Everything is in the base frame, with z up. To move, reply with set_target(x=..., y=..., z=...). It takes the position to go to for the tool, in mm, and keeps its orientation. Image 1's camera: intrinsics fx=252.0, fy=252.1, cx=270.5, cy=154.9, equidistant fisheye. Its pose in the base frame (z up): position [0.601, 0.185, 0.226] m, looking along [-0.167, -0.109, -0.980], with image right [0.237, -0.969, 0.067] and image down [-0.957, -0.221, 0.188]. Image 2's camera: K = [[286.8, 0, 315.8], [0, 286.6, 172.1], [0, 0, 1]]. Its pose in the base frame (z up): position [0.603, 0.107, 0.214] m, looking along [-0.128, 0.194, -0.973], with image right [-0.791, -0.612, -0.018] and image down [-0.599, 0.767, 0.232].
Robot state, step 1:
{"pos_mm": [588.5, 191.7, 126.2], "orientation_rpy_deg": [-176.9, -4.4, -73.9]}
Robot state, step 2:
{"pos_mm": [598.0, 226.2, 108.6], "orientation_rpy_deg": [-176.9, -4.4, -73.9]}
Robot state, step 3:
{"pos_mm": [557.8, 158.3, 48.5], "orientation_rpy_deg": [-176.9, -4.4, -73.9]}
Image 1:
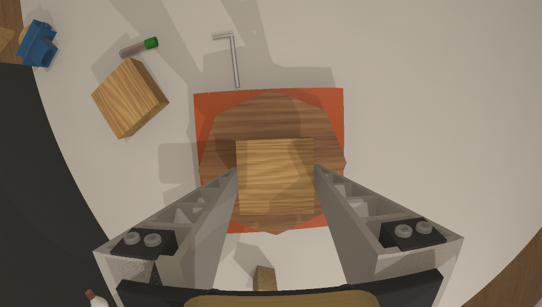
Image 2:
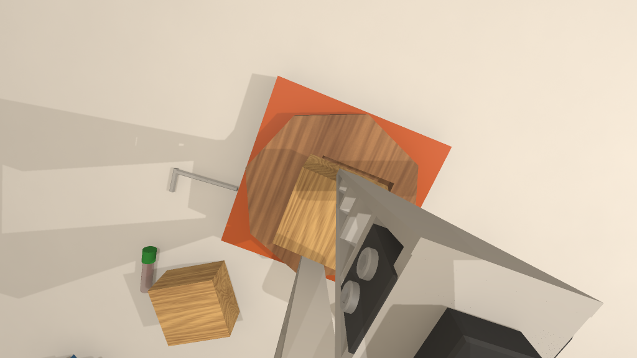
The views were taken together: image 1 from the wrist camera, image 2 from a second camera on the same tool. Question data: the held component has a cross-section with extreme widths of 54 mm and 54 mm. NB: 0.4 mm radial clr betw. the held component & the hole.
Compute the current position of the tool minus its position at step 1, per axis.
[-30.7, -33.4, -77.7]
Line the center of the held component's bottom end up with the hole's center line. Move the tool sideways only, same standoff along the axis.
set_target(x=548.9, y=156.3, z=48.5)
